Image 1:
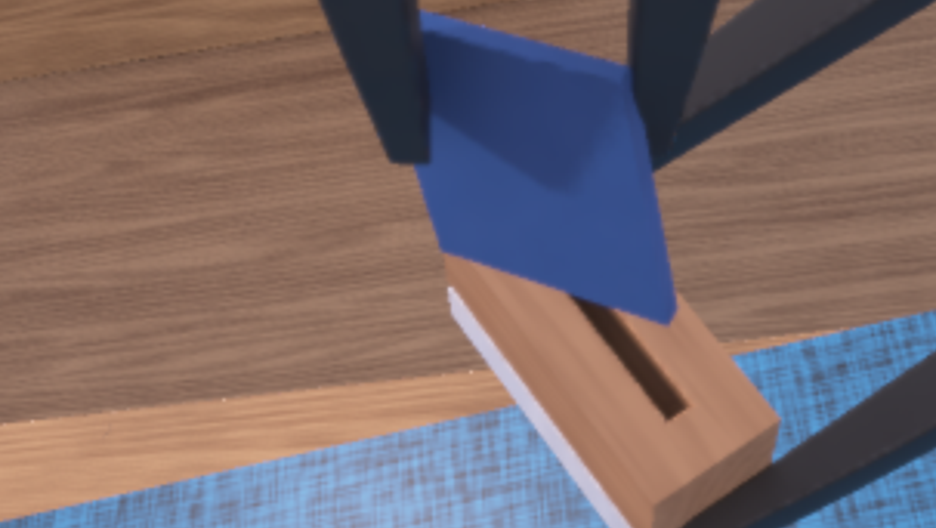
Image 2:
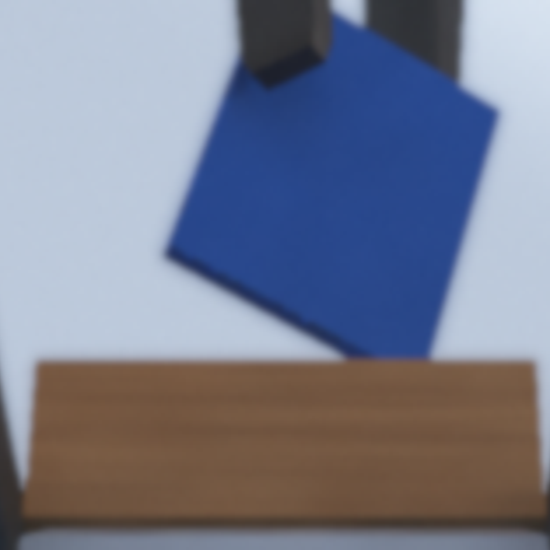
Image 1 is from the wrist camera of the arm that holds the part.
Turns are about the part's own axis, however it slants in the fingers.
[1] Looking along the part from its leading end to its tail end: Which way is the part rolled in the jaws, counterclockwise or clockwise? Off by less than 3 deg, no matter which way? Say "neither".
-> counterclockwise

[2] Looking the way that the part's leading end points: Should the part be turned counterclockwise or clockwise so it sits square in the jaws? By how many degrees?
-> counterclockwise, 29.3 deg

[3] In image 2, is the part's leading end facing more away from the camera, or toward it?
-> toward

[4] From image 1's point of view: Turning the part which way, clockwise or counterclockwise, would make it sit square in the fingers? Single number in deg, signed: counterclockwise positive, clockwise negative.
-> 29.3

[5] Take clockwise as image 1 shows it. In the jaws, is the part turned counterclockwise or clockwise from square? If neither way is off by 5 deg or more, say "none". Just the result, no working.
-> clockwise
